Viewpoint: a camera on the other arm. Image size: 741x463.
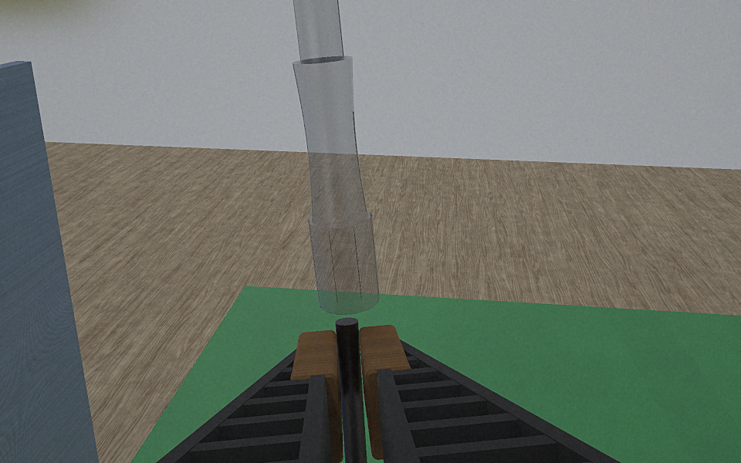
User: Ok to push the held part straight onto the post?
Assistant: Not yet. Tilt the held part's back end 2° to the right and 8° away from the viewer, pivoting on its leading end. Move the held part 1 mm to the left and 1 mm toward the viewer. Then guide it straight on.
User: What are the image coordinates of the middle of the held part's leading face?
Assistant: (349, 301)
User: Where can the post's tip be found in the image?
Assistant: (346, 321)
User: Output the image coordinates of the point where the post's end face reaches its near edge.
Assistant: (346, 325)
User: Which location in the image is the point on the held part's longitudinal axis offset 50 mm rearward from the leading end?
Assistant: (324, 80)
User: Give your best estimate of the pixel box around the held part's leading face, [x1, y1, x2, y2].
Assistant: [319, 288, 379, 315]
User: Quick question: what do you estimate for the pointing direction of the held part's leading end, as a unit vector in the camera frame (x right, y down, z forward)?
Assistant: [0.09, 0.94, 0.34]
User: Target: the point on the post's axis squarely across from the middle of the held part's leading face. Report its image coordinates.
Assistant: (345, 303)
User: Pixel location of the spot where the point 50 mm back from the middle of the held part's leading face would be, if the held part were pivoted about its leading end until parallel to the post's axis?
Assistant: (334, 78)
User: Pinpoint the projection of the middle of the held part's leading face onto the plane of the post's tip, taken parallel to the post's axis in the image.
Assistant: (350, 319)
